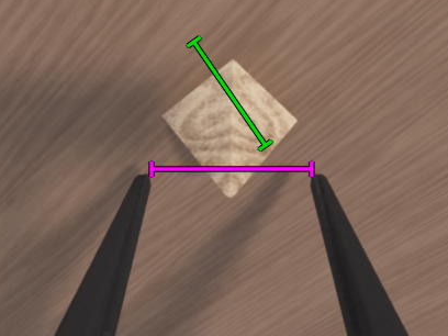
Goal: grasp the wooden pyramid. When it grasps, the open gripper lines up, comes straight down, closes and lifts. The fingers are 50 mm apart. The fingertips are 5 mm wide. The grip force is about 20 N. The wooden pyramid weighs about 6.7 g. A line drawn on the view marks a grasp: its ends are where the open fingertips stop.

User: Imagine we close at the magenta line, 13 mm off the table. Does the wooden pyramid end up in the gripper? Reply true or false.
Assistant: false
